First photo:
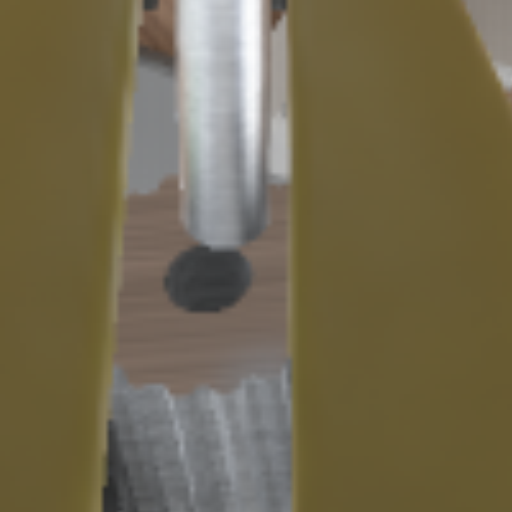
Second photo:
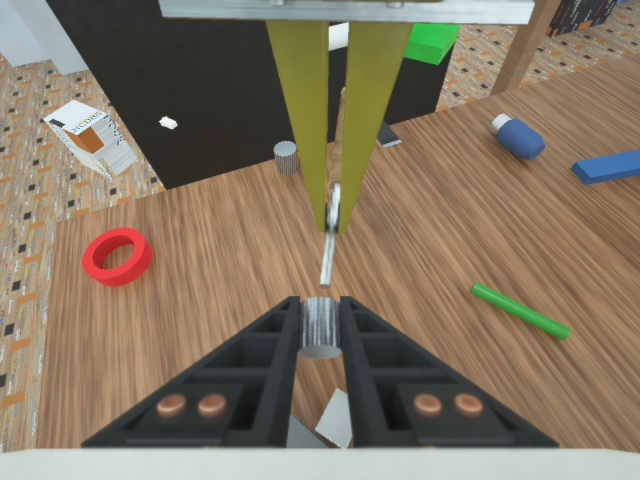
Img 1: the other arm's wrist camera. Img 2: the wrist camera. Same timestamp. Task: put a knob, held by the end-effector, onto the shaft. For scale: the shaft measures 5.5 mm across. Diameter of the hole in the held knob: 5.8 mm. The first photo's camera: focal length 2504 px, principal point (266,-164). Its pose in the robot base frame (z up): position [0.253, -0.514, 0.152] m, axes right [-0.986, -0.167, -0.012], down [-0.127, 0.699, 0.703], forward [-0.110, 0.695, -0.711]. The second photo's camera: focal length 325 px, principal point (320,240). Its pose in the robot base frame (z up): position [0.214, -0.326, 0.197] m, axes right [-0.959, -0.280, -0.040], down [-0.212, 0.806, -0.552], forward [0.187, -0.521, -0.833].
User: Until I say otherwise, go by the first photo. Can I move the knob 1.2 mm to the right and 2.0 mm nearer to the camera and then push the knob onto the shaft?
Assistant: No. Tilt the knob's tail end 6.7 degrees to the left and 2.1 degrees further from the camera, pivoting on its leading end. Then make that move, and push it straight on.
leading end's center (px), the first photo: (208,277)
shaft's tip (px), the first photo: (225,213)
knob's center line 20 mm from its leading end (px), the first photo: (246,457)
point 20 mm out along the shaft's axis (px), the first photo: (228,399)
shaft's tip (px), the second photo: (324,286)
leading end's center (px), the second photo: (319,306)
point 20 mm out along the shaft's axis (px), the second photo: (319,327)
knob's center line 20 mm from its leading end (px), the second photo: (319,350)
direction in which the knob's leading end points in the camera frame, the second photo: [0.00, -0.80, 0.60]
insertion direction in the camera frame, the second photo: [0.12, -0.81, 0.57]
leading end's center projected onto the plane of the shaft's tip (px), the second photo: (322,288)
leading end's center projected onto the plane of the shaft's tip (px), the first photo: (206,188)
